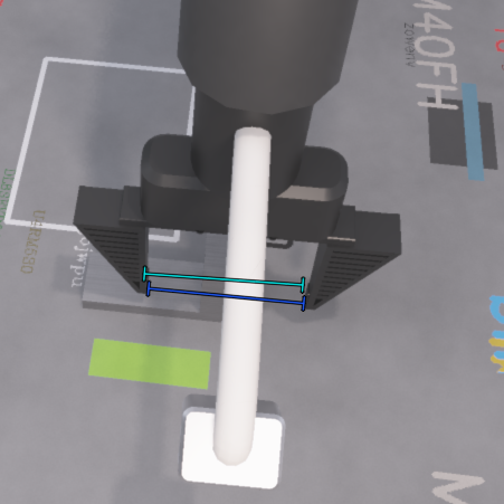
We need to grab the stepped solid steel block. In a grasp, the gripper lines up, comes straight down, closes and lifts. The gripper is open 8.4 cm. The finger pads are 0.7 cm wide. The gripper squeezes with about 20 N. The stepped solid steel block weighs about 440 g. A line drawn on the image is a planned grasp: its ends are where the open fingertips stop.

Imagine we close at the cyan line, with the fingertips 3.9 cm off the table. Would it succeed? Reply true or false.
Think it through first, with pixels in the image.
Open fingertips: [144, 273] and [302, 284]
Way in: clear.
The fingers overlap it by 1.3 cm from their tips.
Width at the pads: 2.2 cm
Once gripped, the pads press on it head-on.
Weight: about 440 g
Center of mass: [196, 278], 1.8 cm horizontally from the middle of where it's gripped
The pads can hold that.
Answer: true
